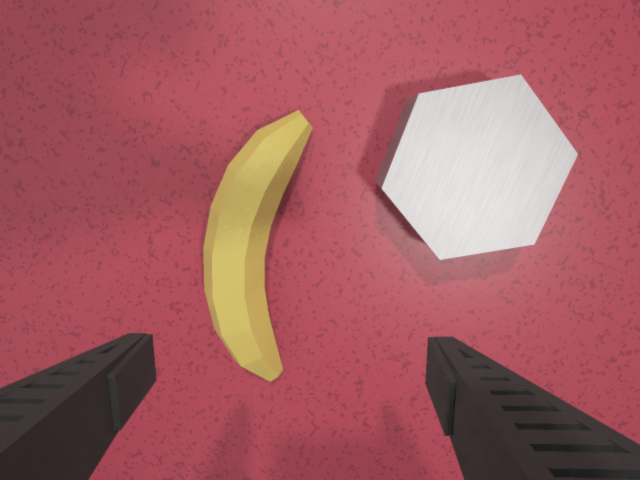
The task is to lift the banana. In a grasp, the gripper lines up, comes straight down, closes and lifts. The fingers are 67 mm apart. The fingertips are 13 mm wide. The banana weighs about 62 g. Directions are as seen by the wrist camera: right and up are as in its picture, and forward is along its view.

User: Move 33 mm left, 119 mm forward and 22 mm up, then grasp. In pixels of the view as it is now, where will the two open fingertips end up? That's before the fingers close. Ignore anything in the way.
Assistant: (175, 253) and (306, 254)

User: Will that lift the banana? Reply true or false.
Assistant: true
